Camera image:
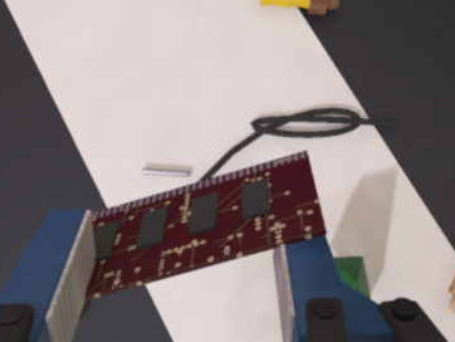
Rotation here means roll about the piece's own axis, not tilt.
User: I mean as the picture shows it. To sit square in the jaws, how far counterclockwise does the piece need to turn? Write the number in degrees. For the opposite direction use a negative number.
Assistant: -18.8

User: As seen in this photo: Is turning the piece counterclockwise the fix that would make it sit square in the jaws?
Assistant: No

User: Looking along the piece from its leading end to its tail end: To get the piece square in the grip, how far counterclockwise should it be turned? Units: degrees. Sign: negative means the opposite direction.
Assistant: 18.8
